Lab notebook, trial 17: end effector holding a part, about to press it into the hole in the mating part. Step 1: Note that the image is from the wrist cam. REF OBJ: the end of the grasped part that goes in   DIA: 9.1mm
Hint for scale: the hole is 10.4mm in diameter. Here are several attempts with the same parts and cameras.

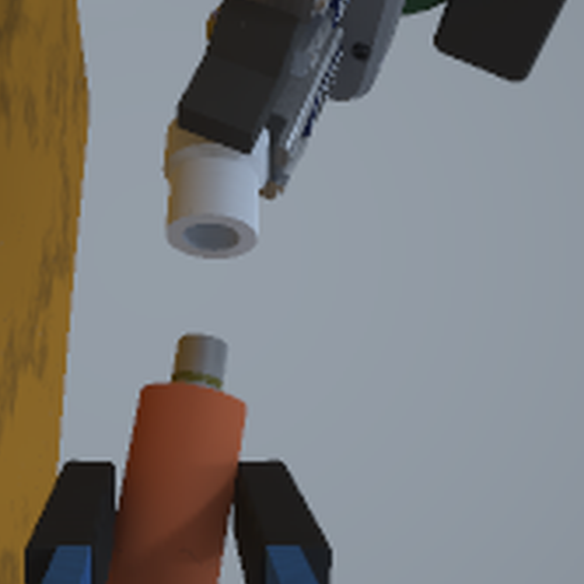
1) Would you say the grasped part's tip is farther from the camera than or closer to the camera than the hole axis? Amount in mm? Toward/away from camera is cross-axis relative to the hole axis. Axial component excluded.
7 mm farther

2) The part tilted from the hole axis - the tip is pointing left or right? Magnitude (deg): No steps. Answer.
5.6° right

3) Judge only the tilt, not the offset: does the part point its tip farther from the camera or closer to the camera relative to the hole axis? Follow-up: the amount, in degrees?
1.9° closer

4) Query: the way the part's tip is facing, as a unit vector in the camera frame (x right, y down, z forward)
[0.18, -0.89, 0.43]

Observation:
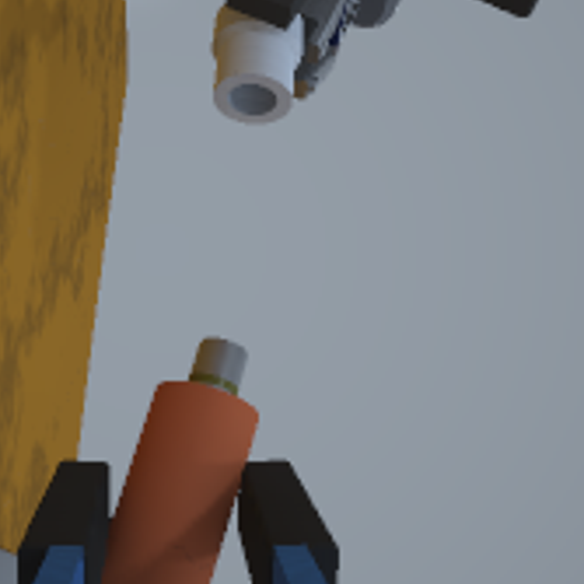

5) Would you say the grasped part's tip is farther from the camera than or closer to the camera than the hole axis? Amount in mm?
3 mm farther

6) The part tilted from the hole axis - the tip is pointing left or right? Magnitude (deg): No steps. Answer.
10.0° right

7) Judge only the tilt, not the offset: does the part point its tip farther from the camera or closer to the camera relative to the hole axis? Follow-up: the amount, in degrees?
0.6° closer

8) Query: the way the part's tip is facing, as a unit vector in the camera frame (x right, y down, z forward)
[0.30, -0.84, 0.44]

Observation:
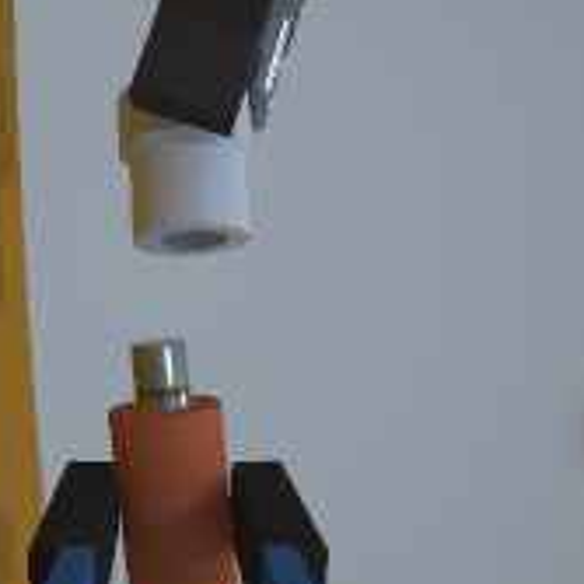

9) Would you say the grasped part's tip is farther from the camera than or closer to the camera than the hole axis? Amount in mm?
21 mm farther

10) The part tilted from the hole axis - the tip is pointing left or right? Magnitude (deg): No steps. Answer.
2.7° left

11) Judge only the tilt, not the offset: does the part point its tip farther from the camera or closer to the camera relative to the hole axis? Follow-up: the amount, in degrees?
14.8° closer

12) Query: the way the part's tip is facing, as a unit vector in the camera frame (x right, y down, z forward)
[-0.10, -0.99, 0.00]

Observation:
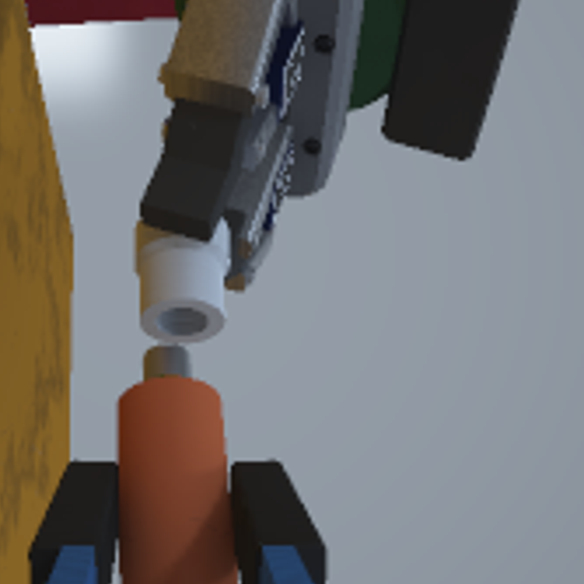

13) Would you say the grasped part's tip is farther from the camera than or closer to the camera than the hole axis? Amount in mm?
2 mm closer

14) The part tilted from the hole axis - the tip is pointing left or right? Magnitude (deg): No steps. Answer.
2.9° left

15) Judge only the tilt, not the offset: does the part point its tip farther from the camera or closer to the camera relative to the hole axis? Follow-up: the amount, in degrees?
6.3° farther

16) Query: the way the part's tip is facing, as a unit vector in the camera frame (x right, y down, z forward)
[-0.04, -0.73, 0.68]

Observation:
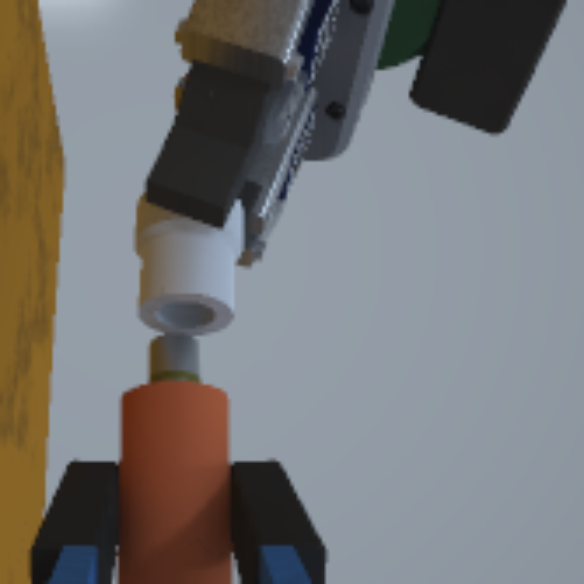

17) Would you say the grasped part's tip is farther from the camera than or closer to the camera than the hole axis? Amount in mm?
7 mm farther

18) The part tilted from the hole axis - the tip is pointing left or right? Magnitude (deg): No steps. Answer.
2.5° left

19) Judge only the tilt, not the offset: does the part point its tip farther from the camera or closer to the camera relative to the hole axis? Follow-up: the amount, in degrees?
1.6° closer

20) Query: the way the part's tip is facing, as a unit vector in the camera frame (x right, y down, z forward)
[0.00, -0.87, 0.49]

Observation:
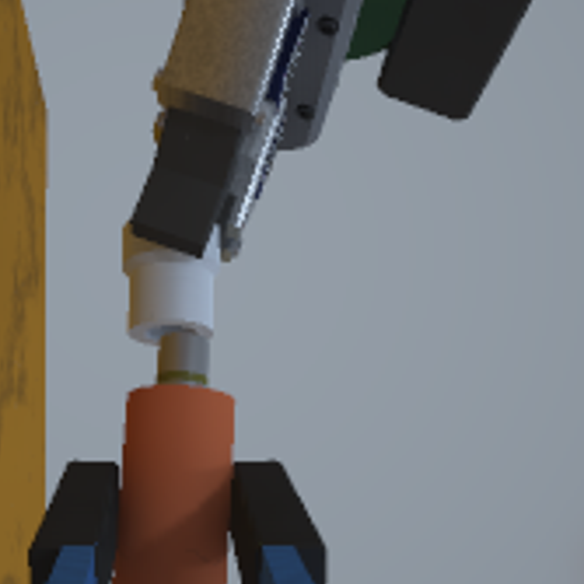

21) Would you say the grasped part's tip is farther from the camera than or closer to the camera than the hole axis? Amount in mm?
14 mm closer

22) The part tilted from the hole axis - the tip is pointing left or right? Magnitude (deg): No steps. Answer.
3.6° right

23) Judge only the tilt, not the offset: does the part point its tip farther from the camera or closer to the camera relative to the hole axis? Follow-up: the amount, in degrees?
0.6° farther

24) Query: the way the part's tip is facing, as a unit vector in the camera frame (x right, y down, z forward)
[0.07, -0.91, 0.41]
